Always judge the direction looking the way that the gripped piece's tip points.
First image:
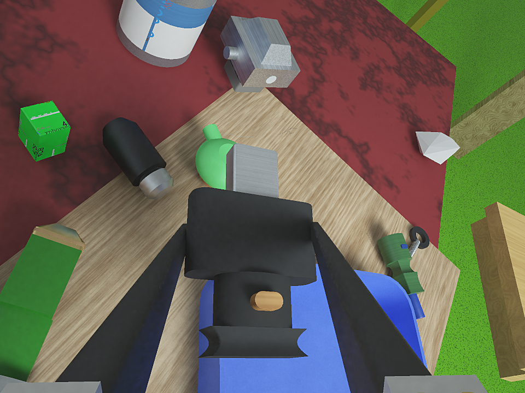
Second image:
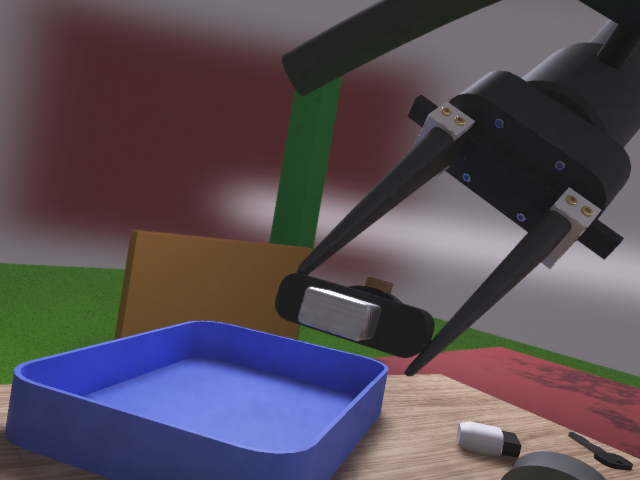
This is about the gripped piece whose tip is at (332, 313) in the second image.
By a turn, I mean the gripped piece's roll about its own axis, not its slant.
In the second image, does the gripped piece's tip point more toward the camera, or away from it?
Toward

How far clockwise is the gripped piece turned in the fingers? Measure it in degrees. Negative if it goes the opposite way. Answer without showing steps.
+23
